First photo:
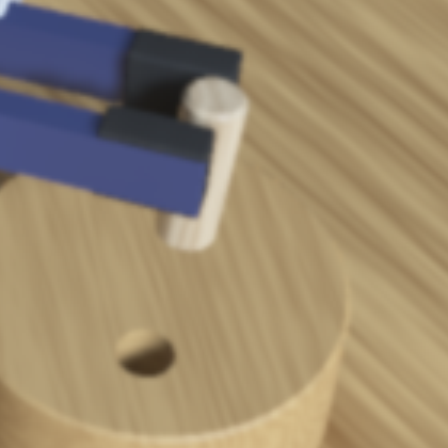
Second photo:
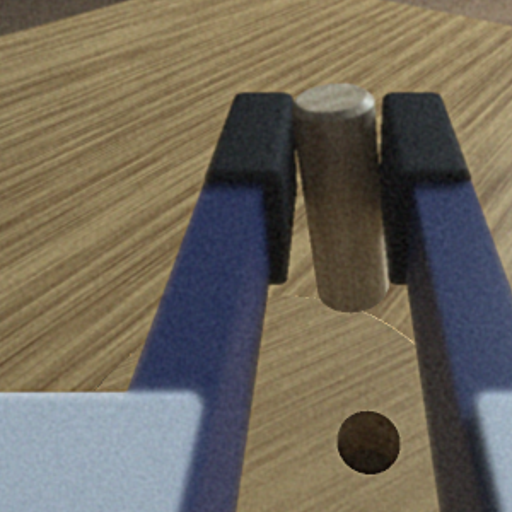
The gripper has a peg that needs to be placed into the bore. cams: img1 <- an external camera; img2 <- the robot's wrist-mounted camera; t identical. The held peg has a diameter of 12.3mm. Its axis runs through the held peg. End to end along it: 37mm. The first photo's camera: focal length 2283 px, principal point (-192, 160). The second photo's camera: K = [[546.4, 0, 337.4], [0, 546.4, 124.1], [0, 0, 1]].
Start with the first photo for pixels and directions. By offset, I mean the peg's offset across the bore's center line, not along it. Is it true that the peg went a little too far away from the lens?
Yes
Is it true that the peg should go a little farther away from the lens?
No
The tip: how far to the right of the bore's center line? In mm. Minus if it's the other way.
4.9
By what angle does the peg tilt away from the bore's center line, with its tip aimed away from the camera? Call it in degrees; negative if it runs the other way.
-5.0
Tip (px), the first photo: (184, 232)
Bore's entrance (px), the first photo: (145, 353)
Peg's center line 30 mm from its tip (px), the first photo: (210, 122)
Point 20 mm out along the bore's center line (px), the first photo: (152, 294)
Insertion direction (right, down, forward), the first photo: [0.04, 0.68, 0.74]
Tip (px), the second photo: (353, 290)
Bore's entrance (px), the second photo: (368, 441)
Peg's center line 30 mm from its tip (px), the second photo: (336, 137)
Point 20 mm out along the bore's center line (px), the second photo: (371, 377)
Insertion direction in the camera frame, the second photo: [0.00, 0.87, 0.50]
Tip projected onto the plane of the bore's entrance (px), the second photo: (350, 420)
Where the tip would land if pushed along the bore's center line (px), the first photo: (169, 346)
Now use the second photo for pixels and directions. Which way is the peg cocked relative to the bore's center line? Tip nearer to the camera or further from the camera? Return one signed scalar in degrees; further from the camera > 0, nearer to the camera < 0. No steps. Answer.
-3.3
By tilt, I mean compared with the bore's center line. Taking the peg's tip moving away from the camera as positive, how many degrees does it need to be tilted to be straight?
3.3°
